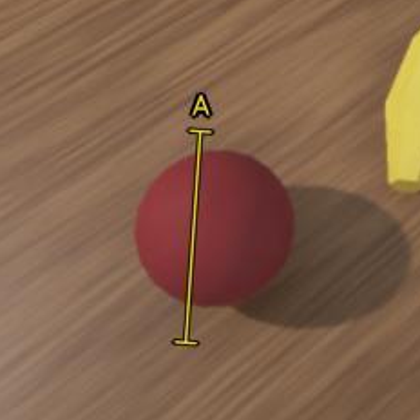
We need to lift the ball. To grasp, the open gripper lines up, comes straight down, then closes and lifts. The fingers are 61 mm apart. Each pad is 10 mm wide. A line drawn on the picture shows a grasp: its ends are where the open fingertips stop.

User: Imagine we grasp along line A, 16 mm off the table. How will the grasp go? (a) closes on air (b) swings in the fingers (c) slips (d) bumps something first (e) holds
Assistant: e
